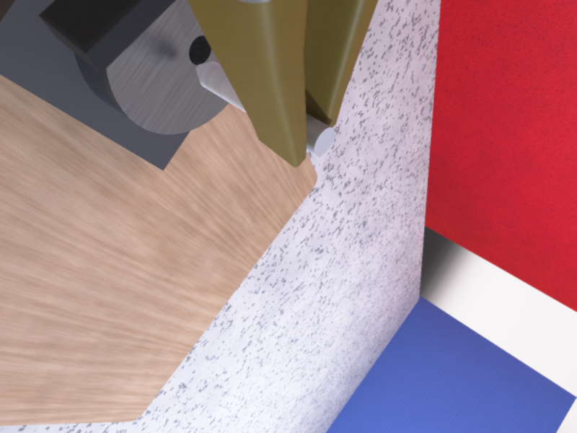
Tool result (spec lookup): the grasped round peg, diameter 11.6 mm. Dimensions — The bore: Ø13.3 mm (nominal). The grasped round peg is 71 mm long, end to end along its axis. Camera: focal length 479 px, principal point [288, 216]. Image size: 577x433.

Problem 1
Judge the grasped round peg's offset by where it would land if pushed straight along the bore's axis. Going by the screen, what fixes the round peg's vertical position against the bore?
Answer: Bring it higher
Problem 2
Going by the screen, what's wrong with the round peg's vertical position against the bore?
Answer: It's low
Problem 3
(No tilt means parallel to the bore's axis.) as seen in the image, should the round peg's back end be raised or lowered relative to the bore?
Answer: it should be raised.
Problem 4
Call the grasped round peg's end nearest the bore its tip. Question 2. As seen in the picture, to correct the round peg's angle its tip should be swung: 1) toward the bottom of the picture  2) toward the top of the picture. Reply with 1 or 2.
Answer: 1
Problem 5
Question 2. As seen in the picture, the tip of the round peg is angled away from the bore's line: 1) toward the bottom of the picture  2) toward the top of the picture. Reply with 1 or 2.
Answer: 2
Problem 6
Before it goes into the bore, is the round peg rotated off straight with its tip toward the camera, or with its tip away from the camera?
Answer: It's rotated with its tip away from the camera.
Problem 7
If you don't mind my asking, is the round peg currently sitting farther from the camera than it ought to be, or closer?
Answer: closer
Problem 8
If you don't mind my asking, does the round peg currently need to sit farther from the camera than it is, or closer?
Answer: farther
